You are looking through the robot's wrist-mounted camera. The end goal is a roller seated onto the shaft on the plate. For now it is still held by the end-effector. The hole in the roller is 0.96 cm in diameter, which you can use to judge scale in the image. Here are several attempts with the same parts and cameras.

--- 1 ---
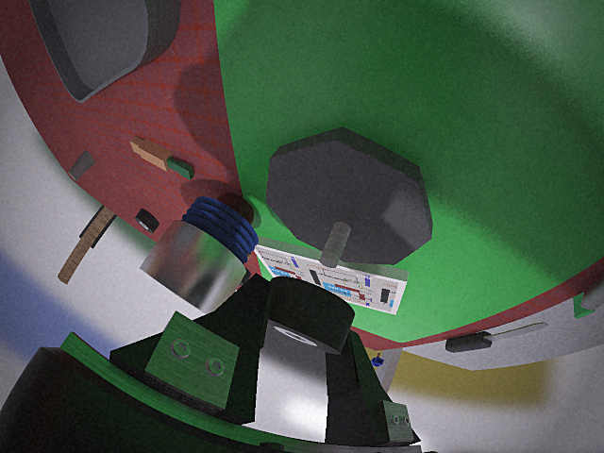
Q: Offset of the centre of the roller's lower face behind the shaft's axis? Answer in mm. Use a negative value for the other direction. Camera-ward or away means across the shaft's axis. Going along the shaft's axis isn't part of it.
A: 0.0
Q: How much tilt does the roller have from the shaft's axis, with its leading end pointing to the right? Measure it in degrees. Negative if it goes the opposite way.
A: 0
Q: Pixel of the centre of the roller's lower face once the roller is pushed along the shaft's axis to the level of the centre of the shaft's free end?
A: (327, 263)
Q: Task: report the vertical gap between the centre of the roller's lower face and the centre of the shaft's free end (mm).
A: 18.1 mm

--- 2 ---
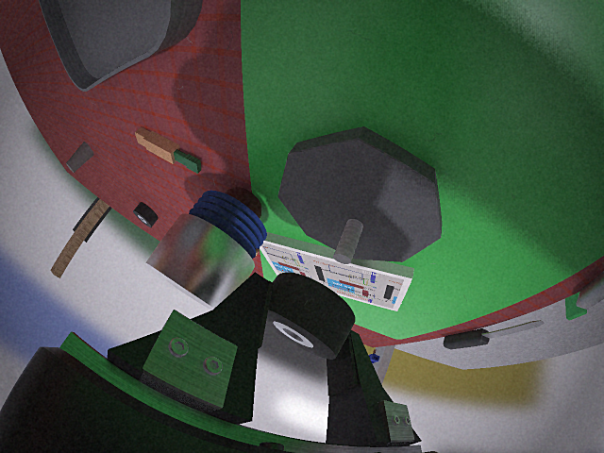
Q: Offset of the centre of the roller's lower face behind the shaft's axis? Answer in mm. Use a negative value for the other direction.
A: 0.6
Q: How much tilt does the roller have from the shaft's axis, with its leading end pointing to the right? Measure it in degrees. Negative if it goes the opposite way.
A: 8
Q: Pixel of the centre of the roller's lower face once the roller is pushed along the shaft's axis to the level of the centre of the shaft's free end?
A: (333, 256)
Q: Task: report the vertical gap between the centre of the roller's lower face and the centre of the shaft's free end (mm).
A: 22.7 mm

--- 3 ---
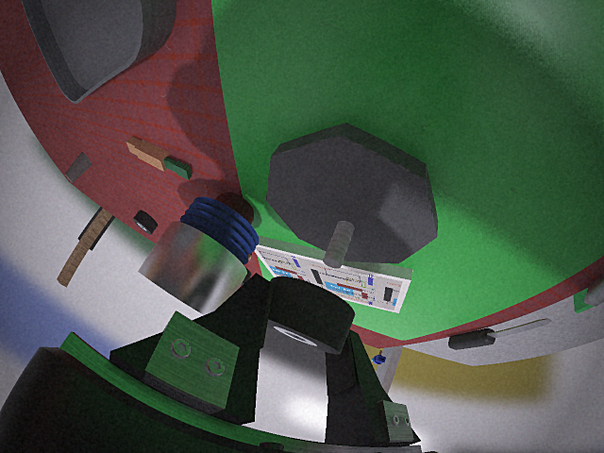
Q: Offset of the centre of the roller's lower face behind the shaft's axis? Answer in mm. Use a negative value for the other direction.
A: 2.6
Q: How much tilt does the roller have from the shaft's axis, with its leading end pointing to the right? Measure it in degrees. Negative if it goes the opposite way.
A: 1
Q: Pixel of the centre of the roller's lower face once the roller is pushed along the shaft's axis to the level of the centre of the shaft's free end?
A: (326, 263)
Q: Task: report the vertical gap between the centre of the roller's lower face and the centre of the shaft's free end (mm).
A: 17.4 mm

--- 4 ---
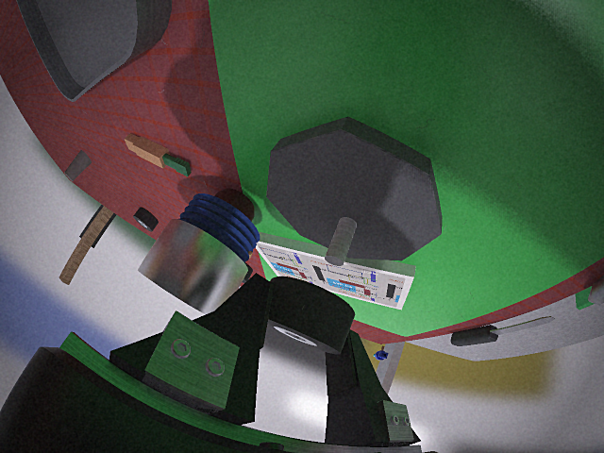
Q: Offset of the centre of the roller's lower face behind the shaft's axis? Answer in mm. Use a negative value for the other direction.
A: 4.8
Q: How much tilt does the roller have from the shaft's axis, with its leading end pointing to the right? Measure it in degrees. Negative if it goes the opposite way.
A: 1
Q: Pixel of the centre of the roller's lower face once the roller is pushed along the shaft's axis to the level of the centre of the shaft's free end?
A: (327, 263)
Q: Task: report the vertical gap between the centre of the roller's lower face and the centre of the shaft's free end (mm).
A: 17.7 mm
